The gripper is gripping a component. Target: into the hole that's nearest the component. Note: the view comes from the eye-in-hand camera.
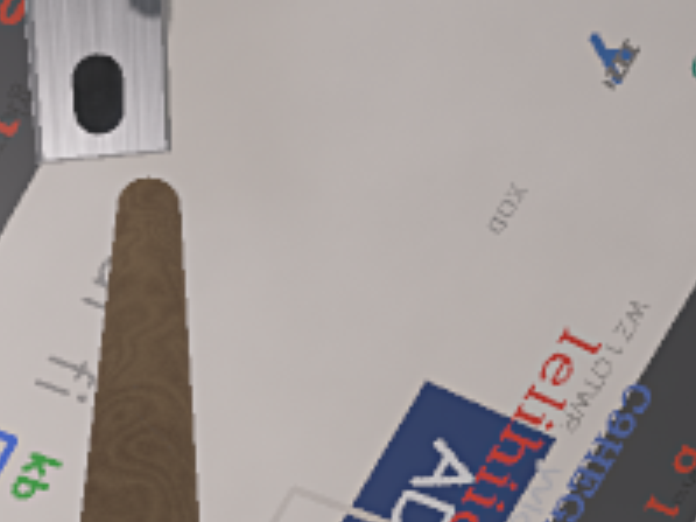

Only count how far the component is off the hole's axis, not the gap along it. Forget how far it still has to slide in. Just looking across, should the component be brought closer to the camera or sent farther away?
closer
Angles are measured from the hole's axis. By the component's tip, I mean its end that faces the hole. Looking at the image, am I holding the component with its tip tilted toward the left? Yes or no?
No
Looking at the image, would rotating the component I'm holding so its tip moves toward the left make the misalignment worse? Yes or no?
No
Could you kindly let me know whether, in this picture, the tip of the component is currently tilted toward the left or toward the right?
The tip is tilted toward the right.
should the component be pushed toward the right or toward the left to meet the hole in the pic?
toward the left
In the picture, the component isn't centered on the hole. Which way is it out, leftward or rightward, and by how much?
Rightward, 4.1 mm
